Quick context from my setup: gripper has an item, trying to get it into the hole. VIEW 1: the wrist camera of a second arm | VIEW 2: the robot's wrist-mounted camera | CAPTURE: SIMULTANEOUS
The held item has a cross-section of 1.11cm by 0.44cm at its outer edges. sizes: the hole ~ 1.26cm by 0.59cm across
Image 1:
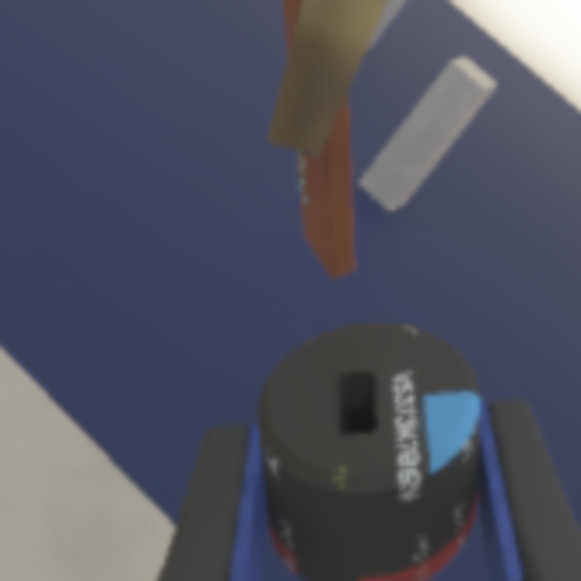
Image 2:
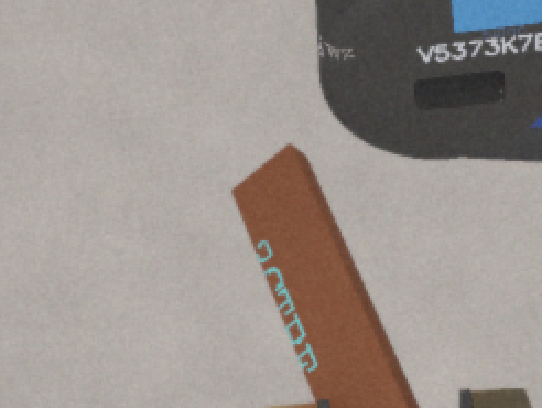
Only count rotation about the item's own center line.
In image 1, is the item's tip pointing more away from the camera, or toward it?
away

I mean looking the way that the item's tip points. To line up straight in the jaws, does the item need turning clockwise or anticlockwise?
clockwise

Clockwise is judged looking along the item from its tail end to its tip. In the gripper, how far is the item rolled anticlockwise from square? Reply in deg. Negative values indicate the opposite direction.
31
